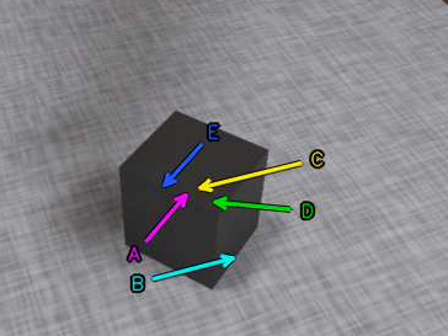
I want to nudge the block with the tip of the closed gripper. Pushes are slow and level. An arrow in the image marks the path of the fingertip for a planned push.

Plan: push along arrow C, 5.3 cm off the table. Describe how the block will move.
It slides, and turns clockwise by about 20° (seen from above).
